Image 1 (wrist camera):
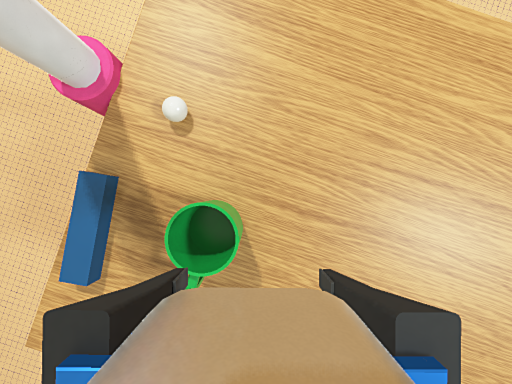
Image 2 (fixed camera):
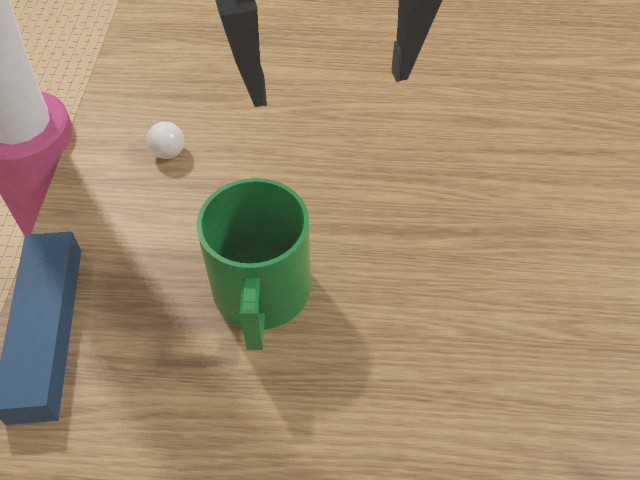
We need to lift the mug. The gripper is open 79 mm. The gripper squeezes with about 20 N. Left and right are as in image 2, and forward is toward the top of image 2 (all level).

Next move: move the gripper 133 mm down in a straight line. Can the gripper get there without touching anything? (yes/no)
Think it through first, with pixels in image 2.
Path of the gripper's tip: (330, 88) to (329, 223)
Height above the table: 200 mm to 66 mm
Nothing is in the way.
Answer: yes
